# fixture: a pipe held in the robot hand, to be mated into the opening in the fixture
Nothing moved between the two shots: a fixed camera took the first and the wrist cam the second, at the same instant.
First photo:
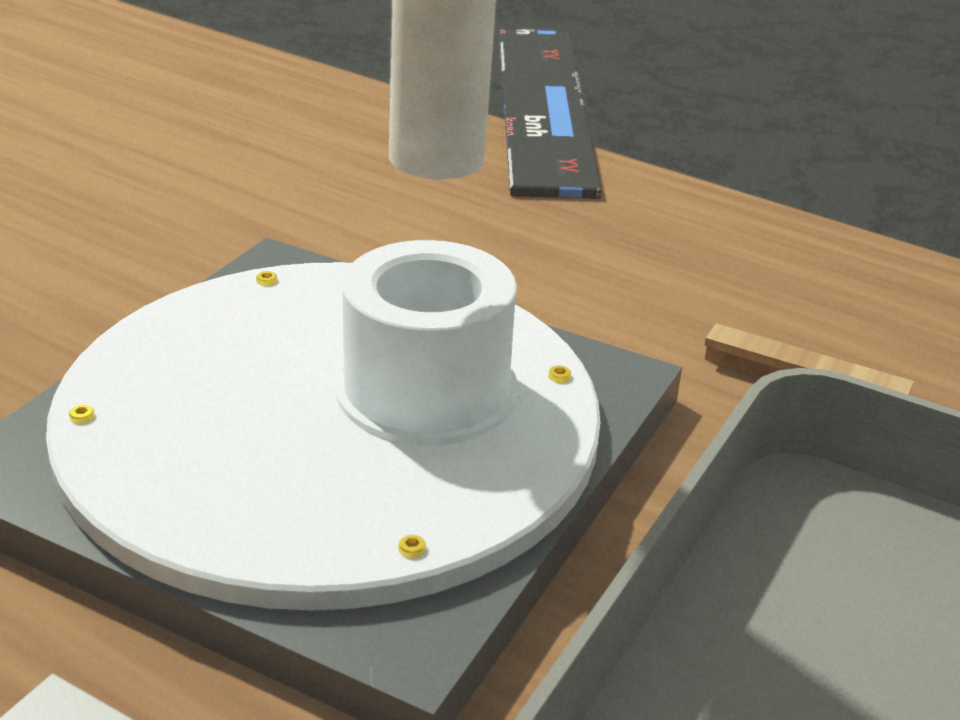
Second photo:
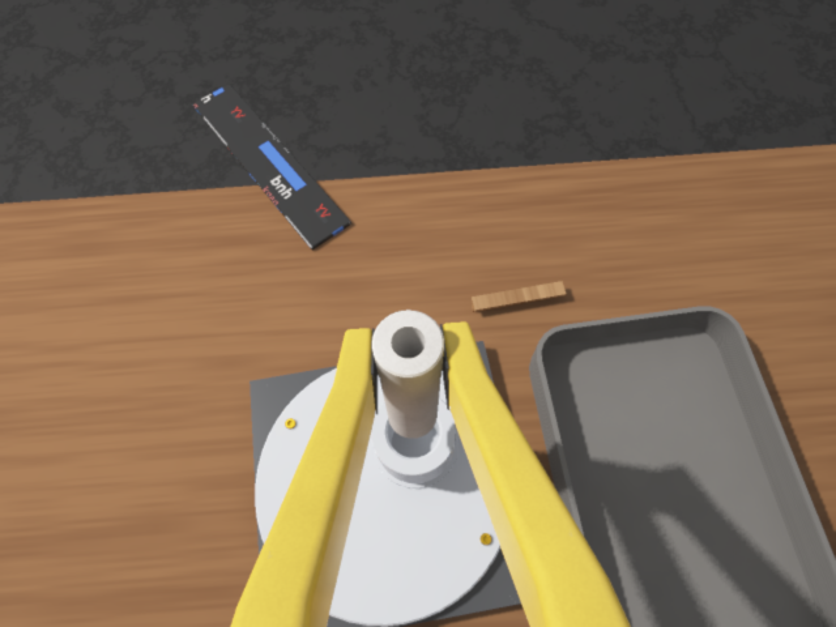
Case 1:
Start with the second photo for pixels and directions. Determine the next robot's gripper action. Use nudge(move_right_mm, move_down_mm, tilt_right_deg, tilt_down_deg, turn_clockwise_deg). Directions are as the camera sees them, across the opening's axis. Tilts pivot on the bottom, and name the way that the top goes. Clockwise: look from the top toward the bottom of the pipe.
nudge(-0.8, 0.4, -1, 0, 0)
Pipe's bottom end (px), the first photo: [436, 157]
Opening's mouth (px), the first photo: [429, 281]
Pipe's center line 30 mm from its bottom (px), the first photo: [443, 18]
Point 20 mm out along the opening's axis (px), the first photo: [431, 201]
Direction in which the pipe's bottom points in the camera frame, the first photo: [-0.06, 0.82, 0.56]
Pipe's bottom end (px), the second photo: [412, 413]
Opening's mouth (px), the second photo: [413, 430]
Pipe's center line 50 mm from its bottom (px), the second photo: [410, 374]
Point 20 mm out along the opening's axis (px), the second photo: [411, 420]
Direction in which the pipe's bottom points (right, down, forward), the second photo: [0.01, 0.41, 0.91]
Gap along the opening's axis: 30.3 mm
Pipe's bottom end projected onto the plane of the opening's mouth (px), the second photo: [415, 430]
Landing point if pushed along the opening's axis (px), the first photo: [433, 282]

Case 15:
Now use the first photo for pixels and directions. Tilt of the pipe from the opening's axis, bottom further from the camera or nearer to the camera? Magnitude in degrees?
0°
